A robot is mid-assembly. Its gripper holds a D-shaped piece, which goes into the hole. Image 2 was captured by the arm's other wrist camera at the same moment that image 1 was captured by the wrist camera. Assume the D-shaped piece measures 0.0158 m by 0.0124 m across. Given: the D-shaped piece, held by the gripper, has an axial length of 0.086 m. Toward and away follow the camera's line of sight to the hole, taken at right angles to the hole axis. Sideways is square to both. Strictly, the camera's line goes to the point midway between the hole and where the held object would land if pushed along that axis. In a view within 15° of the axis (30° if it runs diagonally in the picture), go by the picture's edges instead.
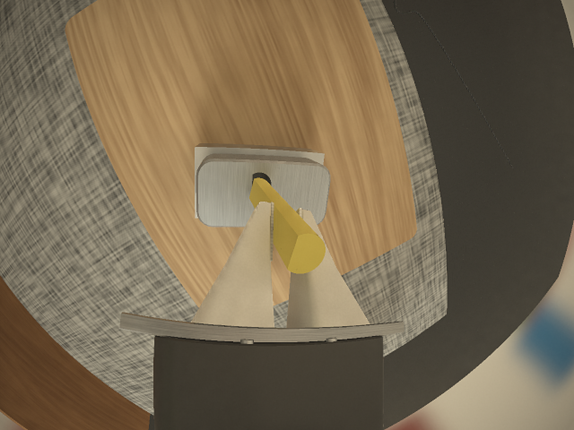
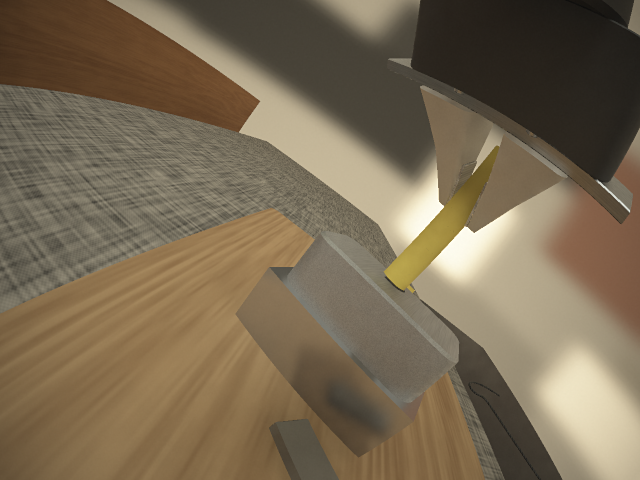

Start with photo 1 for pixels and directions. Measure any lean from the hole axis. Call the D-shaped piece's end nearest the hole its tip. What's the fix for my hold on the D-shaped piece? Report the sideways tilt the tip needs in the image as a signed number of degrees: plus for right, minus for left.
3°
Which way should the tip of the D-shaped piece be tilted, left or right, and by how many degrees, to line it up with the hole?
Right, 3 degrees
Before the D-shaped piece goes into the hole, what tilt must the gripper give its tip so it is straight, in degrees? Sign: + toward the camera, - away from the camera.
-2°
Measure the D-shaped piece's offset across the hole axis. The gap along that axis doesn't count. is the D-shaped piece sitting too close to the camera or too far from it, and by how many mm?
too far from the camera, 2.5 mm
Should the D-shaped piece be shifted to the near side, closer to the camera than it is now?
Yes
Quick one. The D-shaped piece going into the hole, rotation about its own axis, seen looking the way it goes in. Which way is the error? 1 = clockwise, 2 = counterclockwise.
1
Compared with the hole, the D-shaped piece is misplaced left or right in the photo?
Left
